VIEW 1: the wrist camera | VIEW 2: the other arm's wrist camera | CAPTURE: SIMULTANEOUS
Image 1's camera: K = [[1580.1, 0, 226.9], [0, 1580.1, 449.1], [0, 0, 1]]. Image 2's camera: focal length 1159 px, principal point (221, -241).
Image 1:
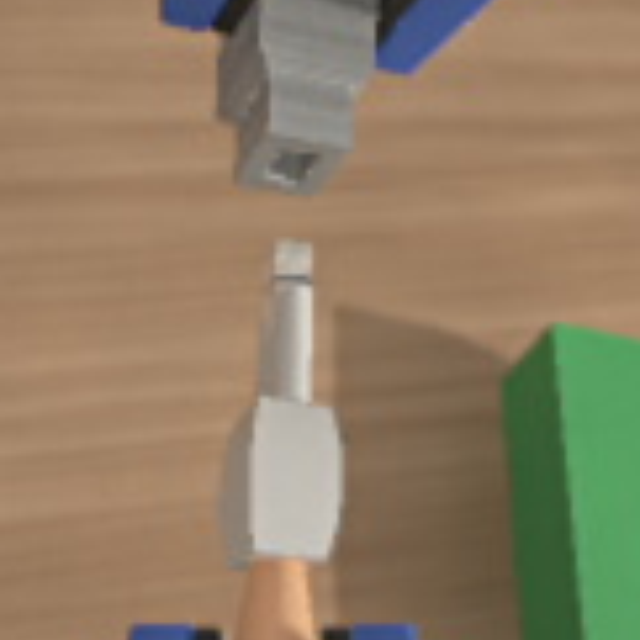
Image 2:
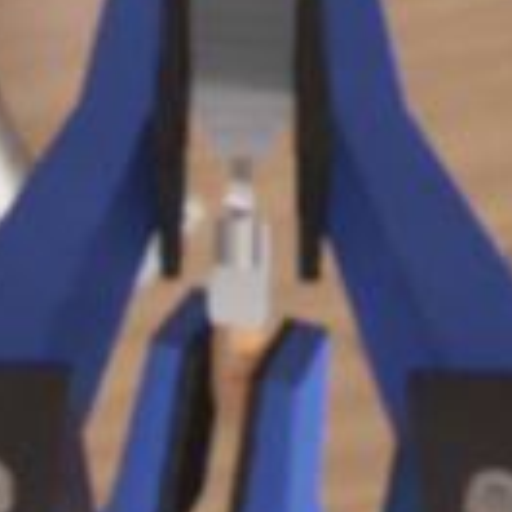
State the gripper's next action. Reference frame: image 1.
It's lined up and straight, so slide it straight in.
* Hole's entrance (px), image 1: (290, 167)
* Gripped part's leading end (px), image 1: (286, 252)
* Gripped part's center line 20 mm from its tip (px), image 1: (278, 484)
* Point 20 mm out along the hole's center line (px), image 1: (283, 389)
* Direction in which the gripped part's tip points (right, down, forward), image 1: [0.04, -0.95, 0.32]
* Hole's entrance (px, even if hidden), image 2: (241, 121)
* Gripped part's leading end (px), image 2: (239, 167)
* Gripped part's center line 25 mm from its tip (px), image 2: (238, 292)
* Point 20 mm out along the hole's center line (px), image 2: (240, 230)
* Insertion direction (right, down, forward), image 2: [0.00, -0.84, -0.55]
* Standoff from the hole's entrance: 0.0079 m
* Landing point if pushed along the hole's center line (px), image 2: (240, 121)
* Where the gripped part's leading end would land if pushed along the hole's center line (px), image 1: (289, 166)
